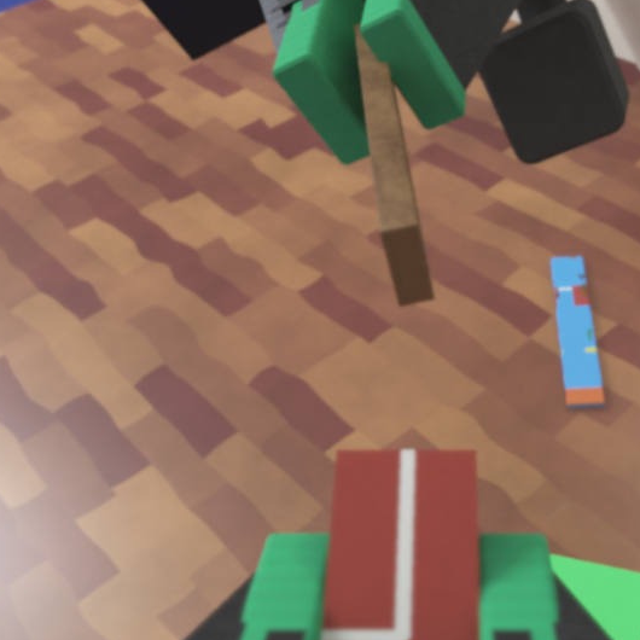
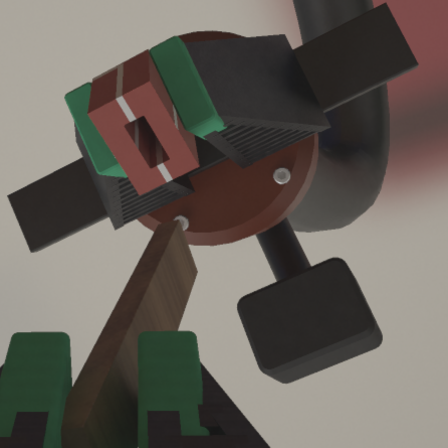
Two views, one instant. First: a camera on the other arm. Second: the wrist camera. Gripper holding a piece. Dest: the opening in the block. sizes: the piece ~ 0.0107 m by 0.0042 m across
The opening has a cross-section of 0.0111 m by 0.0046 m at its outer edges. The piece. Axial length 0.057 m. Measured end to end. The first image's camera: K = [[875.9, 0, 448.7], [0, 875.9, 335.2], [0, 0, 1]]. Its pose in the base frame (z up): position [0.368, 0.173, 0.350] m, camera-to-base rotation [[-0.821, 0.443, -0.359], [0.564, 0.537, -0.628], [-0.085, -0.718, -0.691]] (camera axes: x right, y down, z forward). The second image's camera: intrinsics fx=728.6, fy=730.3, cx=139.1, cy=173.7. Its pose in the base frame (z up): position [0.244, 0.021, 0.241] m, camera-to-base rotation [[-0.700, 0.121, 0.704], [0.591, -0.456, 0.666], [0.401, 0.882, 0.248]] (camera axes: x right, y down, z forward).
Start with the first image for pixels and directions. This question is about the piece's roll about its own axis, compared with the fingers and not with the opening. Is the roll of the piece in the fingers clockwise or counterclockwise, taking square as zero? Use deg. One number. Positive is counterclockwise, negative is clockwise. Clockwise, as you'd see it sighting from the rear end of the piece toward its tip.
19

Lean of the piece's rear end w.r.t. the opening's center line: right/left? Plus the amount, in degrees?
7° left

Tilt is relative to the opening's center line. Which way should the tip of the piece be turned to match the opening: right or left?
Left

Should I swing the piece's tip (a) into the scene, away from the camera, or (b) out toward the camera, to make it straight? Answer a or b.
a

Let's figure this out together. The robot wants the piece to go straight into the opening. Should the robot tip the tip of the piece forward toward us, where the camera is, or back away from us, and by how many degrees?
Back away from us, 15 degrees.

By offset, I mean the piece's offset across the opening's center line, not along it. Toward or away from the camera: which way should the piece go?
Away from the camera

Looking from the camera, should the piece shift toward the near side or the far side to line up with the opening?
Far side

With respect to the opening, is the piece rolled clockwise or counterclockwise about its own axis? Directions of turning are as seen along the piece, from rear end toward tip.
Clockwise
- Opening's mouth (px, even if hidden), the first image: (412, 491)
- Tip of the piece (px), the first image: (408, 266)
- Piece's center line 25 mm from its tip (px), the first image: (390, 155)
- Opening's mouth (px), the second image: (147, 142)
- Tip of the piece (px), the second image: (177, 248)
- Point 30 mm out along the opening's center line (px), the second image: (149, 222)
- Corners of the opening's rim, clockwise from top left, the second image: (123, 125), (143, 115), (170, 159), (150, 169)
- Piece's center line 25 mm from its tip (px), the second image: (147, 318)
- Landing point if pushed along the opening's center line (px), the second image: (172, 189)
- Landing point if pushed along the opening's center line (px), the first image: (402, 440)

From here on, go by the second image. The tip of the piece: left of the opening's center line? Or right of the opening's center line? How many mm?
4.5 mm right

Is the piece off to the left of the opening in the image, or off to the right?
It's off to the right.

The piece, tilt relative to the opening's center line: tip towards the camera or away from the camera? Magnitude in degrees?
10° away
